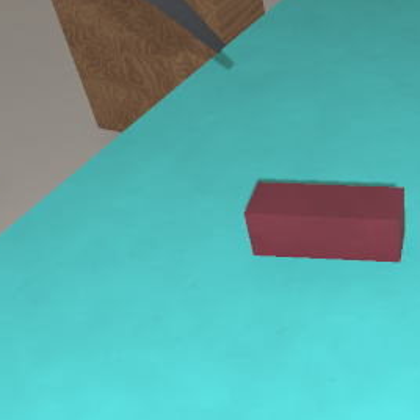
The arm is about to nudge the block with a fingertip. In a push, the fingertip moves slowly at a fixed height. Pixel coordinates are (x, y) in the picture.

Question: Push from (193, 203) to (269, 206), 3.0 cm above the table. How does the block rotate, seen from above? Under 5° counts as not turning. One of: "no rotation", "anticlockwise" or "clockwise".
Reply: no rotation
